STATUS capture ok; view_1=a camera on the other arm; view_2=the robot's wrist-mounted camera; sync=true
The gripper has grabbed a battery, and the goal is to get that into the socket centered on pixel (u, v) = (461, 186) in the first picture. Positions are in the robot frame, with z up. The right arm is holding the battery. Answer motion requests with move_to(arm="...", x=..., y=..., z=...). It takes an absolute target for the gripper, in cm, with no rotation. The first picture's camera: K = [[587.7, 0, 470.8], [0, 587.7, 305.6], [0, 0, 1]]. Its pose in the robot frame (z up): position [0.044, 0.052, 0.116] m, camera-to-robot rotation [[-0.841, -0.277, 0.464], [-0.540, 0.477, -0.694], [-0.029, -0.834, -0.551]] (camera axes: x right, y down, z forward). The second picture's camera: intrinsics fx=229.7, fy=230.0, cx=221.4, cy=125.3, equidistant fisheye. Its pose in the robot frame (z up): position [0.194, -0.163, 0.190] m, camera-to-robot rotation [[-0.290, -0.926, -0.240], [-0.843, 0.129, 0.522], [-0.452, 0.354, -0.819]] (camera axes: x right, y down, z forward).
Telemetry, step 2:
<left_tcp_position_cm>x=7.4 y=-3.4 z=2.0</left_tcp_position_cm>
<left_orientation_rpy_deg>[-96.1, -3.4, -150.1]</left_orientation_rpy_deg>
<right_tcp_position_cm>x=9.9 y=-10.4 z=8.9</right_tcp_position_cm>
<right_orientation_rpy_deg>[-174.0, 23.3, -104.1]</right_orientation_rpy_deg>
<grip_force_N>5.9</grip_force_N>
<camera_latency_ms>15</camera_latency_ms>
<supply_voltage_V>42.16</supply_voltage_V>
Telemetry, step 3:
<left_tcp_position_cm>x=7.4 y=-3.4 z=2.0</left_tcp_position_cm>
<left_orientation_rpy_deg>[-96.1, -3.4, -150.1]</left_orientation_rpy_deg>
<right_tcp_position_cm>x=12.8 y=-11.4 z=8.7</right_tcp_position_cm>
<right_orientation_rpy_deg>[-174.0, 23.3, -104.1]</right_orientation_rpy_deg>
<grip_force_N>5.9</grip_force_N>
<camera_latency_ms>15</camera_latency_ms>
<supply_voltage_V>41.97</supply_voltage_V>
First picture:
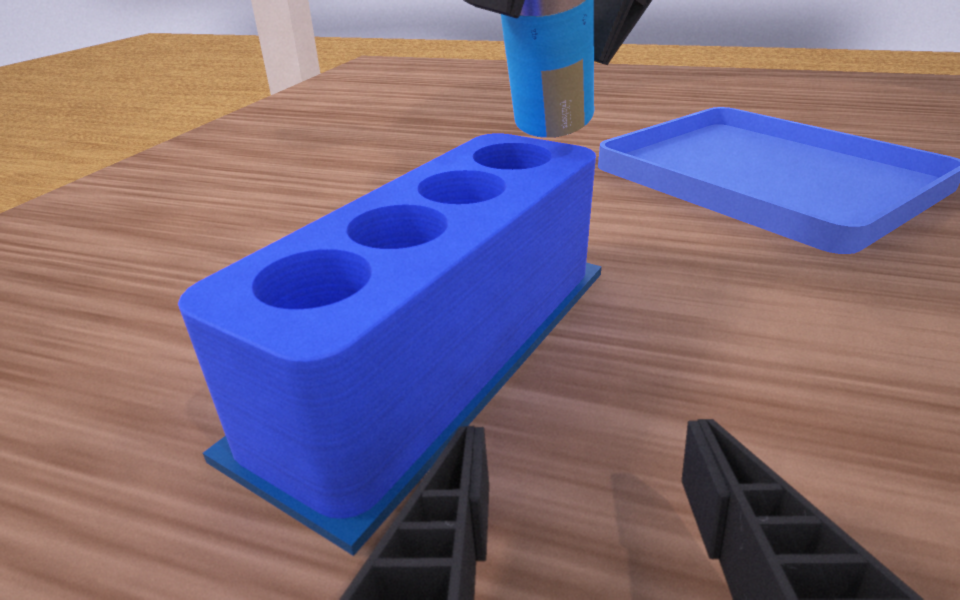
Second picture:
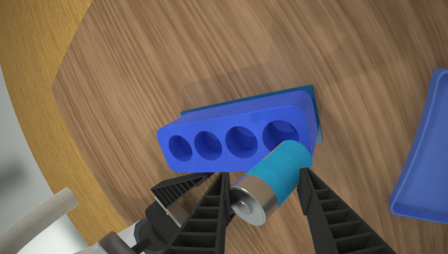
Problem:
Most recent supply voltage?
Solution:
41.97 V
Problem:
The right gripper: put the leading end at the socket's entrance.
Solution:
move_to(arm="right", x=13.7, y=-7.3, z=7.5)
